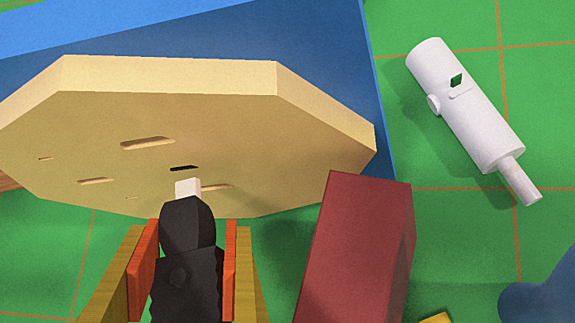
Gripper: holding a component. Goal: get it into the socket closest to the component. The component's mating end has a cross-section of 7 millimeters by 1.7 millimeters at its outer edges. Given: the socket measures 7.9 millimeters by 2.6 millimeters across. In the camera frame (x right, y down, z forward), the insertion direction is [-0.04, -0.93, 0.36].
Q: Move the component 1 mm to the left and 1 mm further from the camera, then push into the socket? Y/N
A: No. Tilt the component's tail end 4 deg to the left and 8 deg further from the camera, pivoting on its leading end. Then make that move, and slide it straight in.
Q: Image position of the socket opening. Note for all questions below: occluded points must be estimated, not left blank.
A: [182, 168]
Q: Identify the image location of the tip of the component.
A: [186, 180]
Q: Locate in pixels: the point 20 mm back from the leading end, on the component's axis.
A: [189, 258]
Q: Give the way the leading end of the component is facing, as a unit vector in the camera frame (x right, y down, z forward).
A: [-0.13, -0.87, 0.47]
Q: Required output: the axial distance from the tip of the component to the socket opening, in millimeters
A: 4 mm
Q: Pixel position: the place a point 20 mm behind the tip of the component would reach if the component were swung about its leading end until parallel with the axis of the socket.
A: [183, 260]
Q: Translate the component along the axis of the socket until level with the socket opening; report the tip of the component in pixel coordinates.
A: [187, 166]
